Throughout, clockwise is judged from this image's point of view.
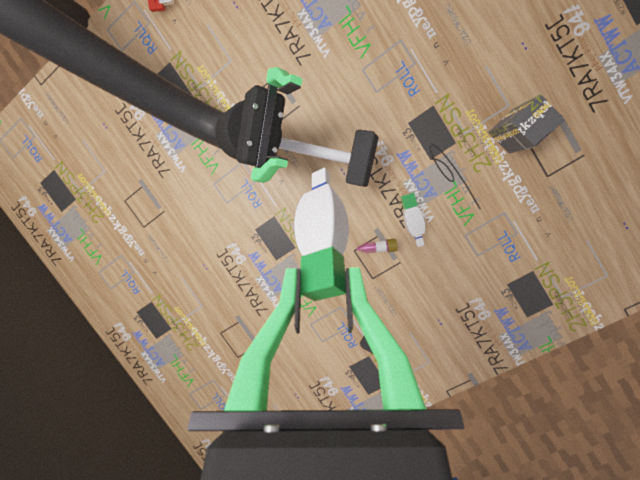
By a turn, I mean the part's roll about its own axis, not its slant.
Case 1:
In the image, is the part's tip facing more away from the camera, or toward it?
Away
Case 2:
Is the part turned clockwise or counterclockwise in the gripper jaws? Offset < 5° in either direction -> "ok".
Counterclockwise
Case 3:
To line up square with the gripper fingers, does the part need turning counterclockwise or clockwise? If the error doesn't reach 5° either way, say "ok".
Clockwise
